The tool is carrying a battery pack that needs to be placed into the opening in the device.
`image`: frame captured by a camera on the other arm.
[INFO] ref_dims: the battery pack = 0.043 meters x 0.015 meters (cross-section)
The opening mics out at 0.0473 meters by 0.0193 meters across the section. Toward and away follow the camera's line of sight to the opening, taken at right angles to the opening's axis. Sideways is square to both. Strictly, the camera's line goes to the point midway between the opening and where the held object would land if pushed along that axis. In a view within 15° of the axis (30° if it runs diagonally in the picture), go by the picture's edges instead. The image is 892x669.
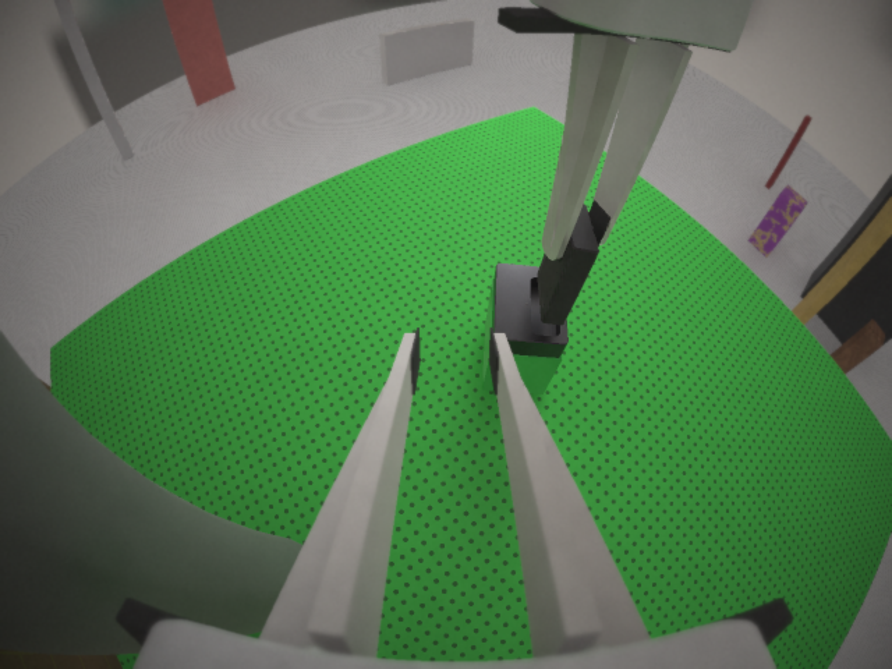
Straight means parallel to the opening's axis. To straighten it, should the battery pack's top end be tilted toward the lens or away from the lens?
Toward the lens, 6.1 degrees.
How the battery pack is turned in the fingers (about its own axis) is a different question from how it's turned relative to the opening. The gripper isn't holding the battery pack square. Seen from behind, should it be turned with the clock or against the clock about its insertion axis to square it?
It should be turned against the clock.
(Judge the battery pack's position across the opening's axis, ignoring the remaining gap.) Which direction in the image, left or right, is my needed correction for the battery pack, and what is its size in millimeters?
Left, 1.4 mm
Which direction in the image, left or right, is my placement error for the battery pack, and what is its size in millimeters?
Right, 1.4 mm
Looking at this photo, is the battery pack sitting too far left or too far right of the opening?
It's sitting too far right.
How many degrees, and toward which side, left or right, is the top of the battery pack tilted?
2.1 degrees, right
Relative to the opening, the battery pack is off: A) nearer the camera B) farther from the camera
A
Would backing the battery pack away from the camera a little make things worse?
No
